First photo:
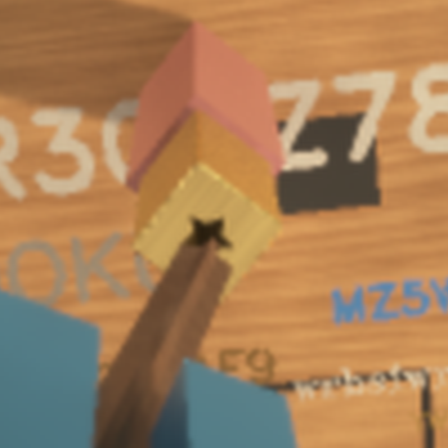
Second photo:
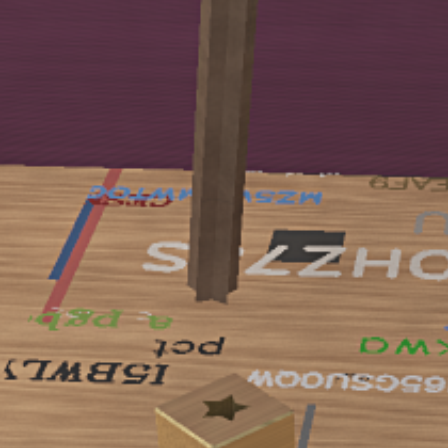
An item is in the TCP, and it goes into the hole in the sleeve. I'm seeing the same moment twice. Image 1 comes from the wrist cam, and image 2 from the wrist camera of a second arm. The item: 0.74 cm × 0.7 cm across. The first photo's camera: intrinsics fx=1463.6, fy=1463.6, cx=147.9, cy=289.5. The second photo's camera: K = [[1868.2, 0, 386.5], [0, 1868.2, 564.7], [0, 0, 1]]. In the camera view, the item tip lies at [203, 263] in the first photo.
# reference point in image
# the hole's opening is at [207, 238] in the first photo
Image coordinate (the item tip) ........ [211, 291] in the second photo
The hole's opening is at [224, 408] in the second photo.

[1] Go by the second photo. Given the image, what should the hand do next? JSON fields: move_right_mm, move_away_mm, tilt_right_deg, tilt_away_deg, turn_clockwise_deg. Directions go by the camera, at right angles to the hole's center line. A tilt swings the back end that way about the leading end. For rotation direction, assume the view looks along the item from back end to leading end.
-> {"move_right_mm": 0.5, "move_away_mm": 3.5, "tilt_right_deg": -7, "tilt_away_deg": 5, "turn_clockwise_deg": 15}
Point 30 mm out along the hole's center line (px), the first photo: [209, 309]
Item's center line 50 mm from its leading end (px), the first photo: [136, 401]
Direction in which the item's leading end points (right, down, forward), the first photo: [0.16, -0.28, 0.95]
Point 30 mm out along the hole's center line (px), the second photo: [210, 233]
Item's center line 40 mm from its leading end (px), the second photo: [227, 37]
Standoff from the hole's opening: 22 mm
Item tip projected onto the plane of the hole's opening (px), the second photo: [221, 420]
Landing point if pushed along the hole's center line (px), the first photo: [202, 214]
